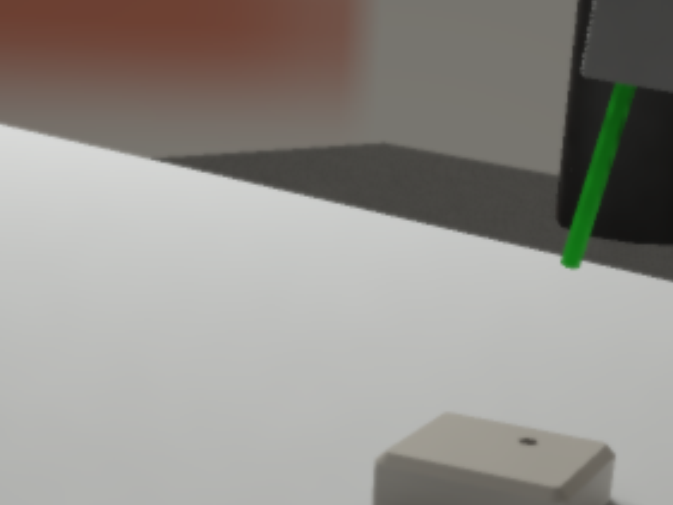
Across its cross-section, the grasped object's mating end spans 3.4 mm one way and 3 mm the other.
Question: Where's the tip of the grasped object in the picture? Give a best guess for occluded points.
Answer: (569, 266)
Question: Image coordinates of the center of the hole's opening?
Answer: (528, 441)
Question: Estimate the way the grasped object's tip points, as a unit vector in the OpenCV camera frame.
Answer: [-0.23, 0.87, 0.44]
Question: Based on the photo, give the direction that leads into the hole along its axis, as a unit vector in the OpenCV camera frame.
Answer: [-0.06, 0.93, 0.36]
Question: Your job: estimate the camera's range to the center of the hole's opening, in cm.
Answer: 25.9 cm
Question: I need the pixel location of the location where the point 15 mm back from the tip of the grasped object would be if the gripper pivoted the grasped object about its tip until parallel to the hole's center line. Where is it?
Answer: (579, 177)
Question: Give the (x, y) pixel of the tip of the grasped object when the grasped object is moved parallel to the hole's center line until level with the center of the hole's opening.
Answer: (550, 445)
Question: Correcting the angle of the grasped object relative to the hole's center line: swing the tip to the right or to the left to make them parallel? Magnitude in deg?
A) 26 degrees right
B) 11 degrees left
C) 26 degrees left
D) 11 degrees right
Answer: D
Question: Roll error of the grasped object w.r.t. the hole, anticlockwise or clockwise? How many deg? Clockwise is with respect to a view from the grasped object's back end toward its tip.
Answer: Unclear from this view: somewhere between 27 degrees clockwise and 28 degrees anticlockwise. I'd look again from closer, or from another side.
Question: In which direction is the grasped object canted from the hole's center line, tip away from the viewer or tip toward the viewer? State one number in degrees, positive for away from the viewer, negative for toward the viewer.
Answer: 4
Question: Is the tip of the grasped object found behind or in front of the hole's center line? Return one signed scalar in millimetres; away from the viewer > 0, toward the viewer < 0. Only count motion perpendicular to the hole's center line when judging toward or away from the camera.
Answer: -1.1
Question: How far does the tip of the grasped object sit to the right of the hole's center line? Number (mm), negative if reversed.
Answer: 3.9
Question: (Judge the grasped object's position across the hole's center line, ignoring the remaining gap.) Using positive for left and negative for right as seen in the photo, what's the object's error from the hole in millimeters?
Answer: -3.9 mm
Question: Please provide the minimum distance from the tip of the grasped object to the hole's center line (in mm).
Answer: 4.0 mm
